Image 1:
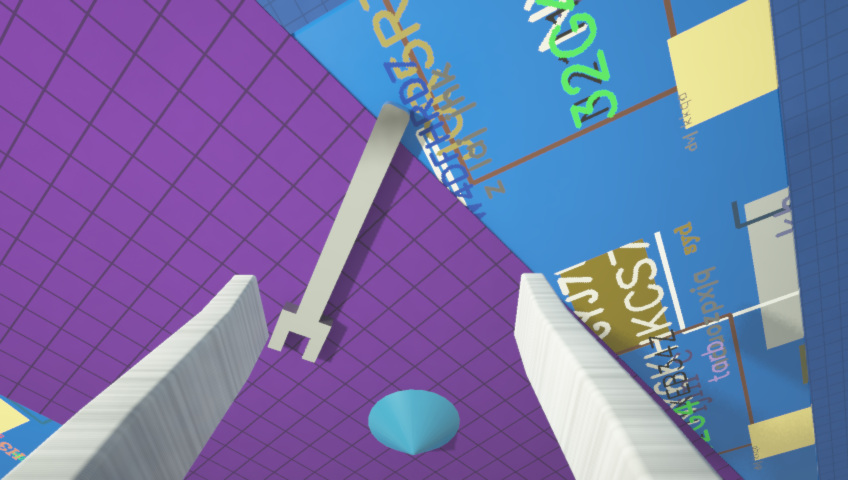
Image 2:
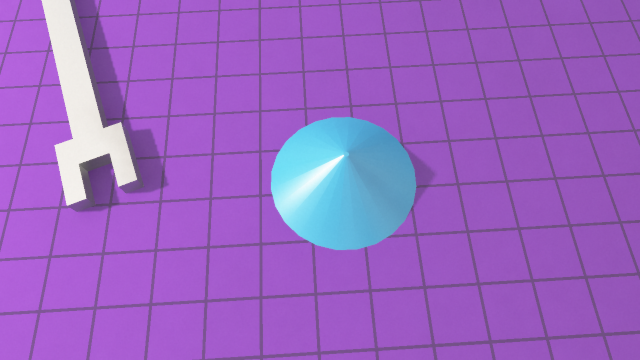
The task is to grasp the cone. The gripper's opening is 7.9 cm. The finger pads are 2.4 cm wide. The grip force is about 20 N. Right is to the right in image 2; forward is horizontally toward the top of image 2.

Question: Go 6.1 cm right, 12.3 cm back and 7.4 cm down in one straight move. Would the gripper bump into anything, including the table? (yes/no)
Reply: no
